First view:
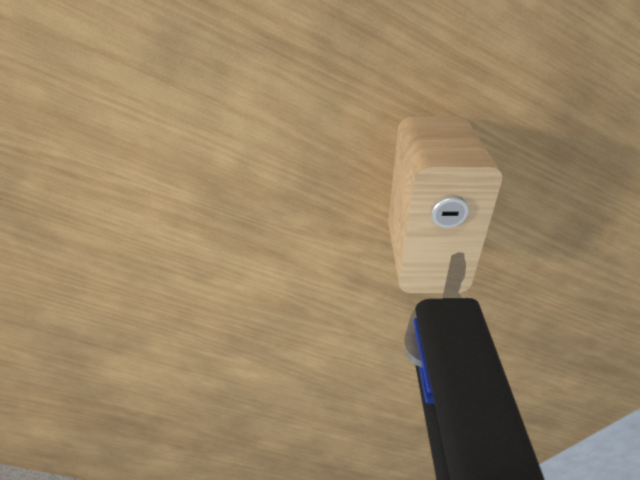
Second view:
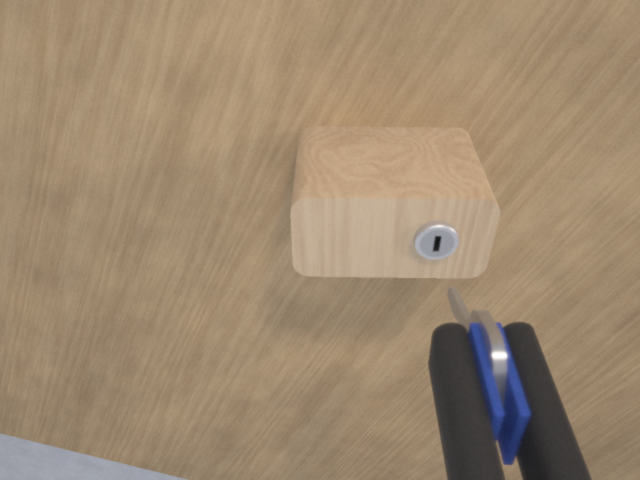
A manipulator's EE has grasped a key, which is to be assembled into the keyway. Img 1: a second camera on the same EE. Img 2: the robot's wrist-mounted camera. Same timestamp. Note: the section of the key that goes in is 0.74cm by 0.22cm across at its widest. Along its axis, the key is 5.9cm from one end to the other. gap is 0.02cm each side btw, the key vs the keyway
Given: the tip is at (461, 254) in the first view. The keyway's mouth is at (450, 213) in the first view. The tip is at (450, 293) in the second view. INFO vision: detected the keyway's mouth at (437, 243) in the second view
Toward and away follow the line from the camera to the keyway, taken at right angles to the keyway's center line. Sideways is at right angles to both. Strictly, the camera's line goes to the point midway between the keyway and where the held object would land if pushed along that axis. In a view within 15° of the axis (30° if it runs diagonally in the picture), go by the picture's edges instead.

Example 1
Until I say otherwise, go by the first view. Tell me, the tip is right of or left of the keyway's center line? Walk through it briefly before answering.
Tip at (461, 254), keyway at (450, 213)
Gap along the axis ≈ 29.5 mm
Pushed straight in, it lands at (446, 213)
Its miss has a component of 4.0 px left
Scale that way ≈ 2.22 px/mm
Offset = 4.0 / 2.22 = 1.8 mm
Answer: left
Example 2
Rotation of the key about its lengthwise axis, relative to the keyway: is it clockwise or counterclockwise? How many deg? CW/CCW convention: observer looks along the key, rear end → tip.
counterclockwise, 2 deg
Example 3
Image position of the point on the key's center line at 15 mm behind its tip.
(456, 278)
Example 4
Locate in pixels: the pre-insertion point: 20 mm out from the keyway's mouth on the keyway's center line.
(460, 240)
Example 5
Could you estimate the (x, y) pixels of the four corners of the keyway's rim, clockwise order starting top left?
(442, 211), (459, 211), (458, 216), (441, 216)
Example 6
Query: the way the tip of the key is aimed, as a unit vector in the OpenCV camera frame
[0.36, -0.60, 0.72]
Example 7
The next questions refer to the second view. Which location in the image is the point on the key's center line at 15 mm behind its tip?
(459, 312)
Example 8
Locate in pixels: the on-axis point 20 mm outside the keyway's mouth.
(445, 278)
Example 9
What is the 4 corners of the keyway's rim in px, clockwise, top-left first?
(435, 235), (441, 235), (439, 251), (432, 251)
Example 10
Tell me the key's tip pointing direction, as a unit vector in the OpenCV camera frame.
[0.03, -0.32, 0.95]
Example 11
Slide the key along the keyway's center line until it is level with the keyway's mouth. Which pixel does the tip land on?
(437, 239)
